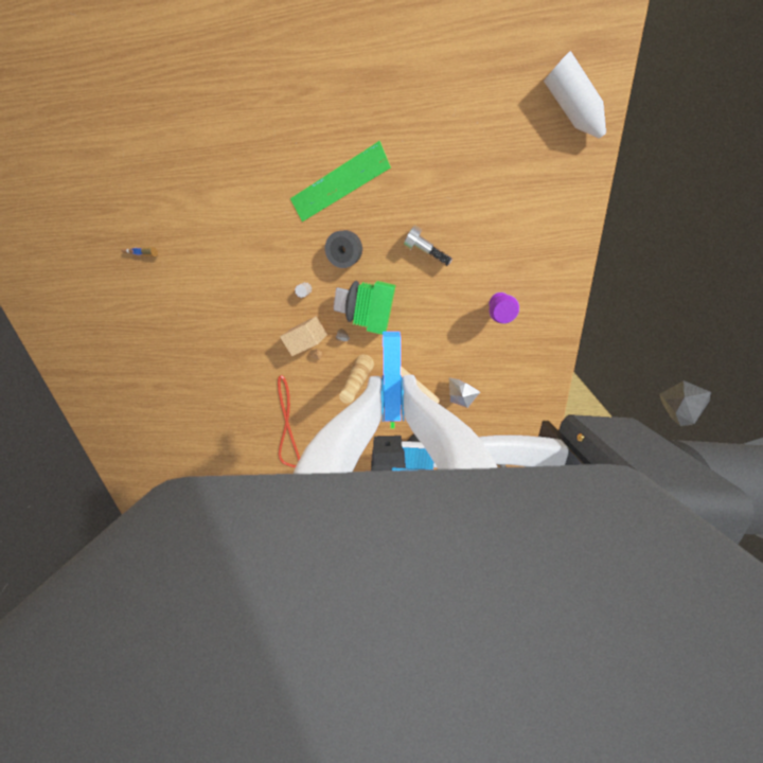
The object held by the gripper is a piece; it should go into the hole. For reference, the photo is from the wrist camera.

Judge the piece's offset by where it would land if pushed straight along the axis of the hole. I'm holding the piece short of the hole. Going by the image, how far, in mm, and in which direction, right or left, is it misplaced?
3 mm, right
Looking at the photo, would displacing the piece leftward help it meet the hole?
Yes
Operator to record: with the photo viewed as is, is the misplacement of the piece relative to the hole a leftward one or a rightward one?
Rightward
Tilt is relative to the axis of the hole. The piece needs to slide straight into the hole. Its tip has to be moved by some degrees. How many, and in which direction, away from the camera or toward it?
2 degrees, toward the camera.
